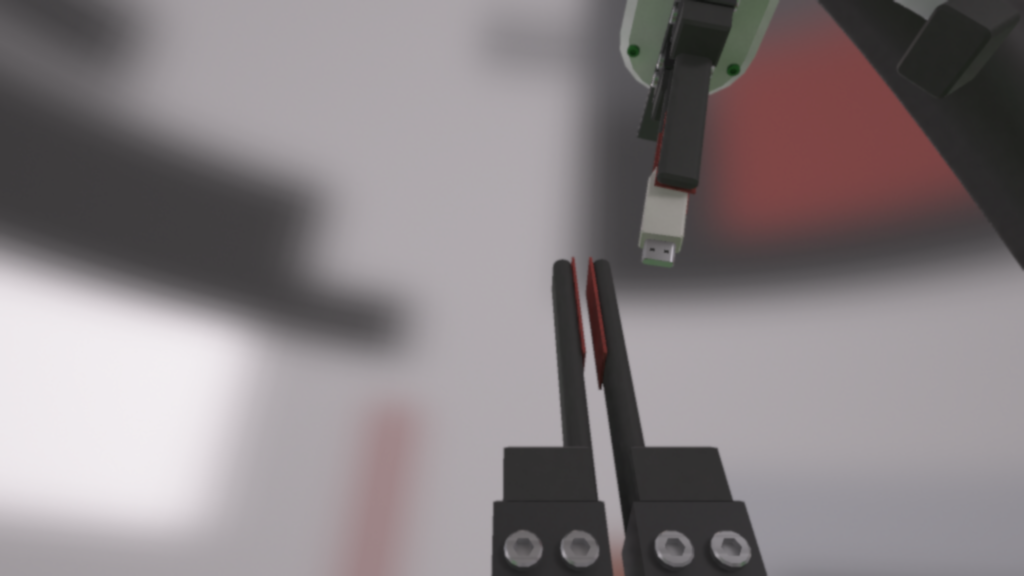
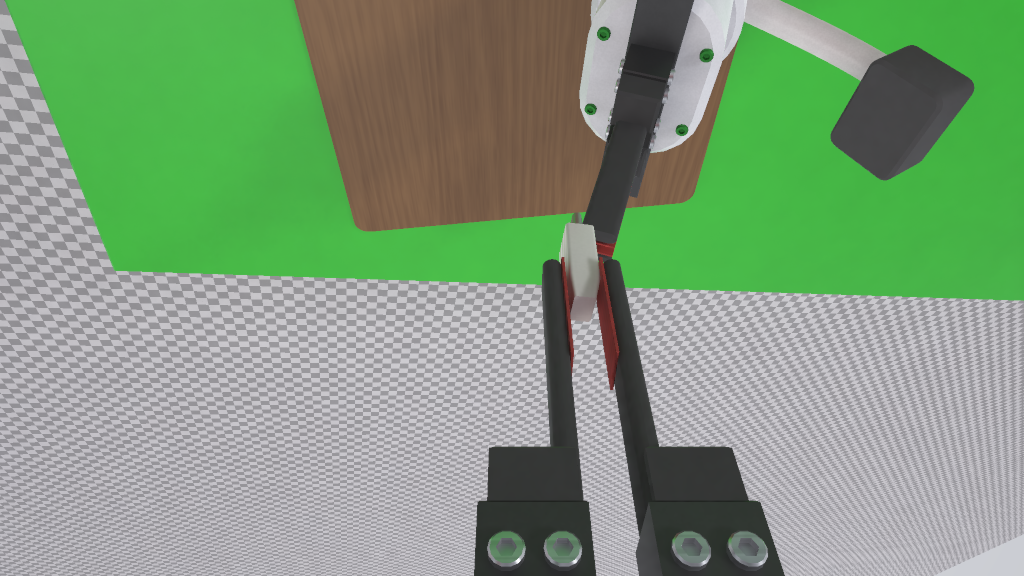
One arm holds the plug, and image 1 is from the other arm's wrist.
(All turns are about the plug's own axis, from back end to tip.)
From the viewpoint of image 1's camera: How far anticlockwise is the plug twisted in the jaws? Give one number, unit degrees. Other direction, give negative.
+7
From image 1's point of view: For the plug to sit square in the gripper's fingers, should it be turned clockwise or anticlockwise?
Clockwise
